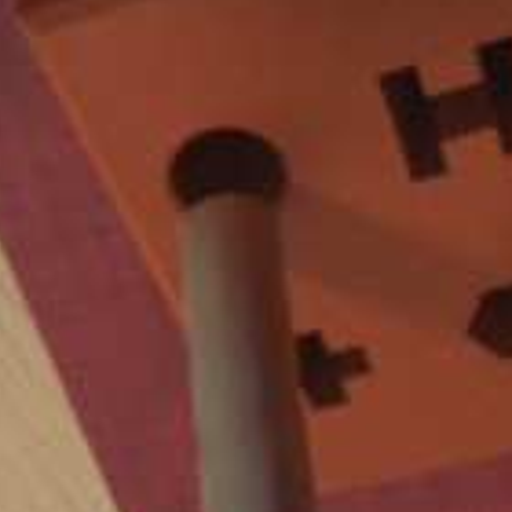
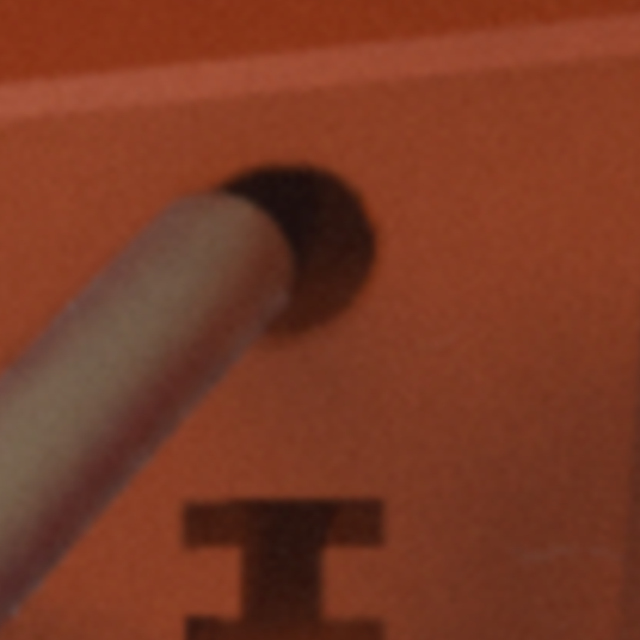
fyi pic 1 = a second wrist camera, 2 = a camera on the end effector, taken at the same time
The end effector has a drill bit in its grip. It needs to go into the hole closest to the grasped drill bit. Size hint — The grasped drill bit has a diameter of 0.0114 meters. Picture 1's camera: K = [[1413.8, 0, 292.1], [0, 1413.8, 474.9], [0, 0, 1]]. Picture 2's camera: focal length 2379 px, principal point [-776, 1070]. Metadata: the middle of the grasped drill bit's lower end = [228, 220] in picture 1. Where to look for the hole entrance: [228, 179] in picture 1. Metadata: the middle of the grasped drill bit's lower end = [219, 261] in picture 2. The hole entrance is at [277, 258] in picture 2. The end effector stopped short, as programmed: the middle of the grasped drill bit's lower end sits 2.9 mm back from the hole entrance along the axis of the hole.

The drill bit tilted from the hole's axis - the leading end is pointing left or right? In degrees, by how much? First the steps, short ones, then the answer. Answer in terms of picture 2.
Leading end at [219, 261]
30 mm back along its center line: [31, 465]
If it were straight, that would be at [123, 457]
The difference has a component of 82.0 px left
At about 15.47 px/mm, that's 82.0 / 15.47 = 5.3 mm
Its rear end leans asin(5.3 / 30) = 10° that way, so its leading end points right
Answer: 10° right
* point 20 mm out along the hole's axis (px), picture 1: [226, 297]
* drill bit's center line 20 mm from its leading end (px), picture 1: [244, 364]
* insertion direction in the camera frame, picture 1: [-0.02, -0.75, 0.66]
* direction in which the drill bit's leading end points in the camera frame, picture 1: [-0.11, -0.86, 0.50]
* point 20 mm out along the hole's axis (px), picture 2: [220, 383]
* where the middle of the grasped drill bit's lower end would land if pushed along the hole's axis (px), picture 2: [228, 245]
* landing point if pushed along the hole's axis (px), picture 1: [228, 205]
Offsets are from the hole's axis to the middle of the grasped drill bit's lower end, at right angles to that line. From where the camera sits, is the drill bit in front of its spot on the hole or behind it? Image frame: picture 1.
behind
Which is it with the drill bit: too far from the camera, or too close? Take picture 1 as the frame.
Too far from the camera, 3.6 mm.
